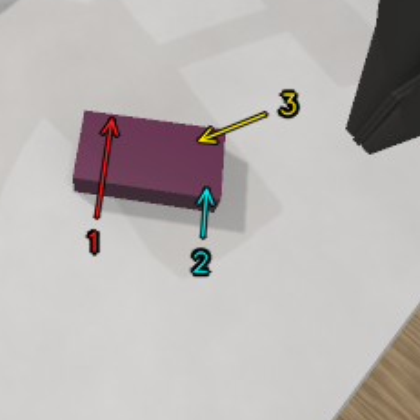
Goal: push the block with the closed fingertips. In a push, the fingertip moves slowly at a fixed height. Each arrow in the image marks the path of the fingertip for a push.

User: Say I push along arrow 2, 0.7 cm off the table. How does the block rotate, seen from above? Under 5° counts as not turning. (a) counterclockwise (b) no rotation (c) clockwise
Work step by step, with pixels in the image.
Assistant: The push goes from (203, 236) to (206, 189).
In the image, it goes mostly up.
The center of mass is at (148, 161).
The push's line passes right of the center of mass.
Pushing up, right of the center of mass, turns it counterclockwise.
Answer: a
